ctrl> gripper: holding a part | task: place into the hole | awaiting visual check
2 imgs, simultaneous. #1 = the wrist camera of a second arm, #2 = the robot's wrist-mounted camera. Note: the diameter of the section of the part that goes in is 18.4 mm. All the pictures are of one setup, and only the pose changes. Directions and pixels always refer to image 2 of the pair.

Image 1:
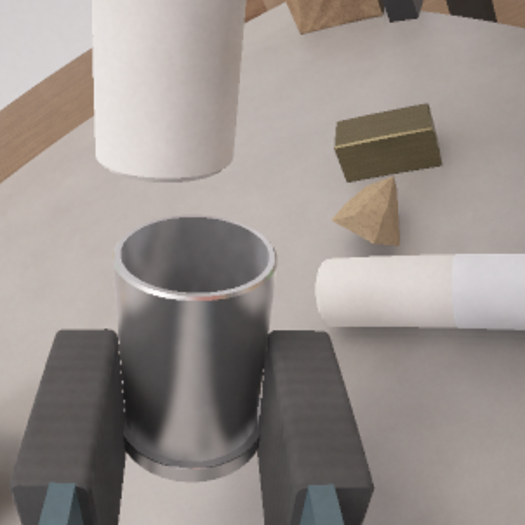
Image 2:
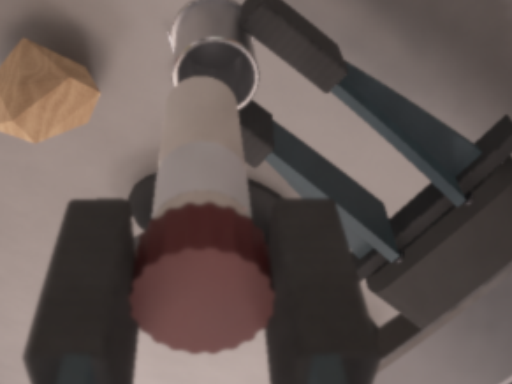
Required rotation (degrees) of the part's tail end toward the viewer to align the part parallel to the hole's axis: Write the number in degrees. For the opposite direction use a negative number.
-2.0
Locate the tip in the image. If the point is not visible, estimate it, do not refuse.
(201, 107)
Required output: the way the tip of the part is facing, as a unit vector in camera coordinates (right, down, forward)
[0.03, -0.65, 0.76]
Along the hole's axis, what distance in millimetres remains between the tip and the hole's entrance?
13.5 mm

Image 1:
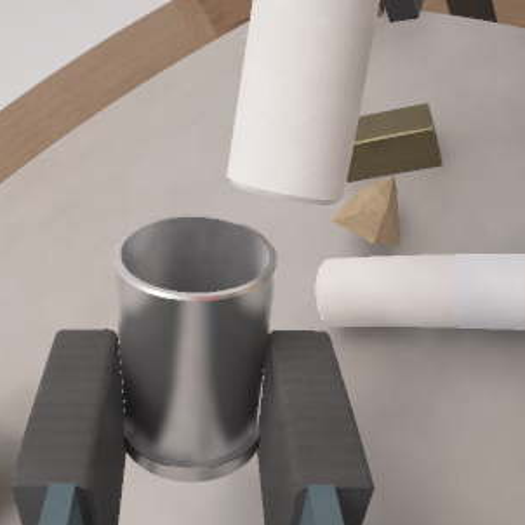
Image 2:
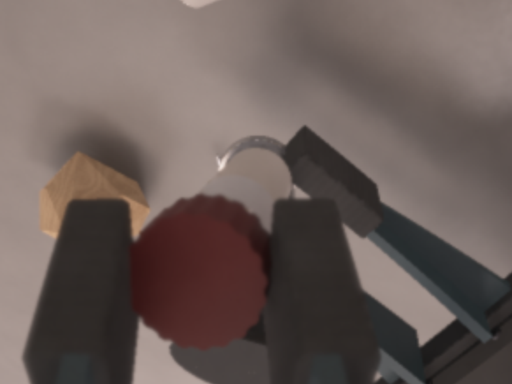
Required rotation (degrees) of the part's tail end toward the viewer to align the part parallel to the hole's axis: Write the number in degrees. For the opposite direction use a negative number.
-14.1
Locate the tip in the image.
(257, 181)
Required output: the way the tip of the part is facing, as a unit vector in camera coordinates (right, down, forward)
[0.26, -0.36, 0.90]
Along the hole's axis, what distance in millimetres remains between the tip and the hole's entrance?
5.1 mm

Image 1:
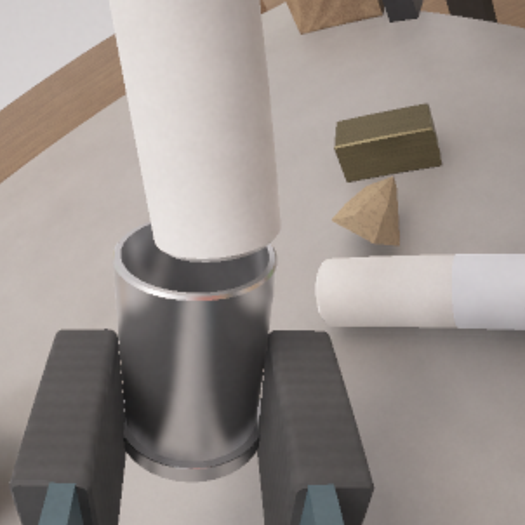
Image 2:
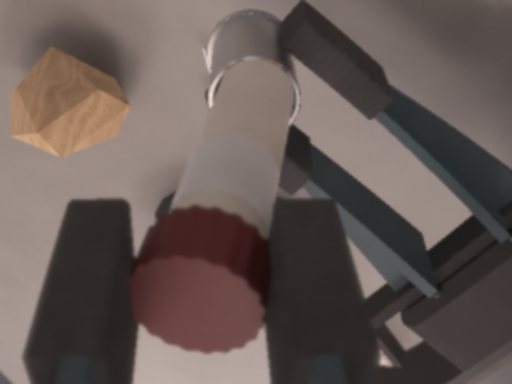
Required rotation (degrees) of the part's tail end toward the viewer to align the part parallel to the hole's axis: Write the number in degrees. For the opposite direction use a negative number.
3.1
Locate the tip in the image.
(257, 90)
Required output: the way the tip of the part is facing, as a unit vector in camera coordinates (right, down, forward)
[0.24, -0.71, 0.67]
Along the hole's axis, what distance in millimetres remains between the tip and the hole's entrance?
1.6 mm

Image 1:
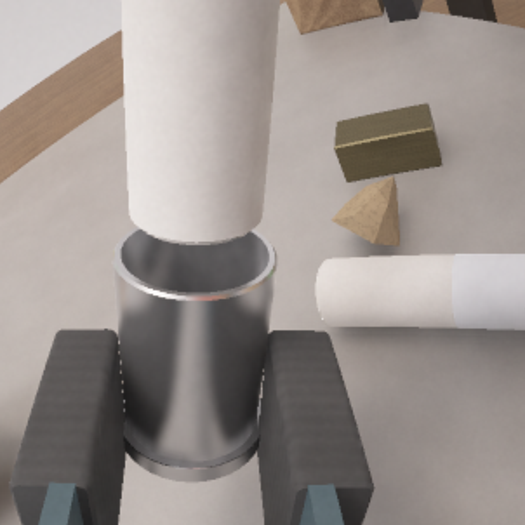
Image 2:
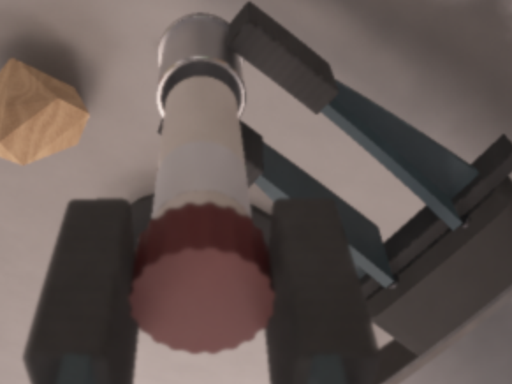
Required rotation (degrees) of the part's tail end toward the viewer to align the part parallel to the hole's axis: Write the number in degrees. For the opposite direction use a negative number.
0.0
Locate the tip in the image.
(201, 107)
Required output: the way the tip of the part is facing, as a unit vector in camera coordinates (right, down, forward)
[0.03, -0.65, 0.76]
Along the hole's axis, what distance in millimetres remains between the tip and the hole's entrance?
5.8 mm

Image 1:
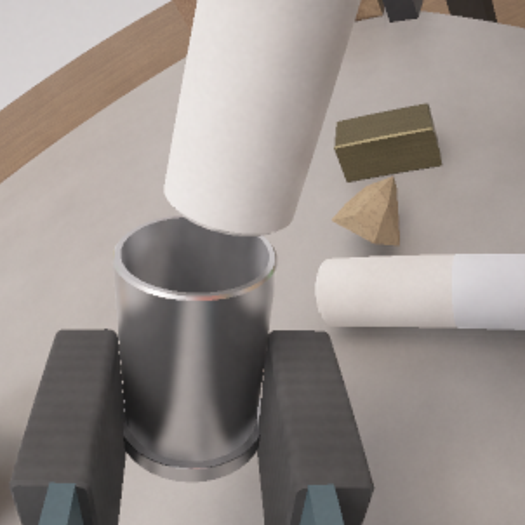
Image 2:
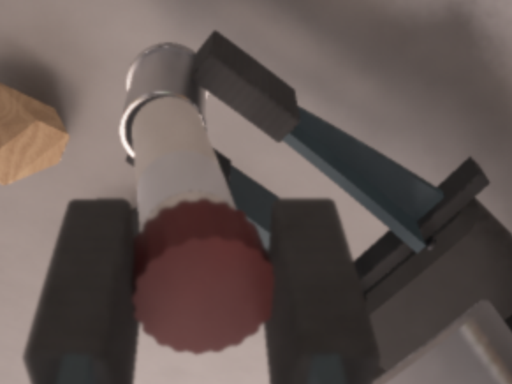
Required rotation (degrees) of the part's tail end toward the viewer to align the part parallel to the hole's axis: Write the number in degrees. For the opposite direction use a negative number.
-6.3
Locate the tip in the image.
(167, 129)
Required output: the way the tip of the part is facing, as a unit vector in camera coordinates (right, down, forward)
[-0.10, -0.57, 0.81]
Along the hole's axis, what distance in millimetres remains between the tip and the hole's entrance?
7.1 mm

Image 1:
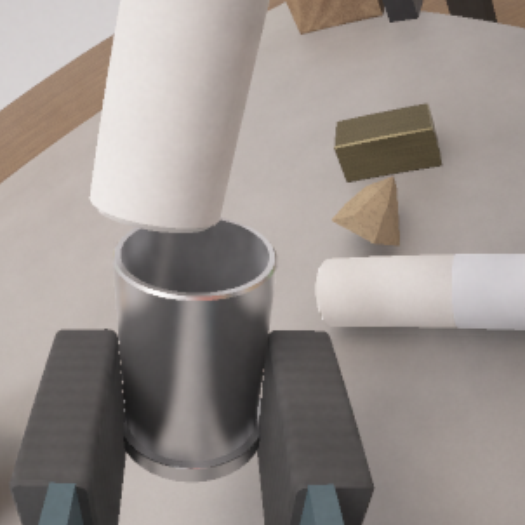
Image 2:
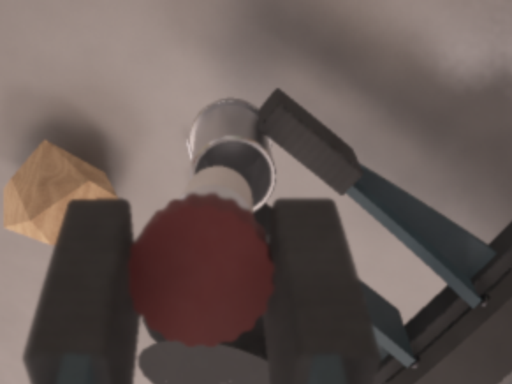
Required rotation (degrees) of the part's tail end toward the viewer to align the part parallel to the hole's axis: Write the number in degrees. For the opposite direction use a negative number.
-14.2
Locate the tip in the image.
(218, 199)
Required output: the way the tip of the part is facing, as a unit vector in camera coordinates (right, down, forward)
[0.10, -0.29, 0.95]
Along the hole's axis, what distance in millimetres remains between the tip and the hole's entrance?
5.8 mm
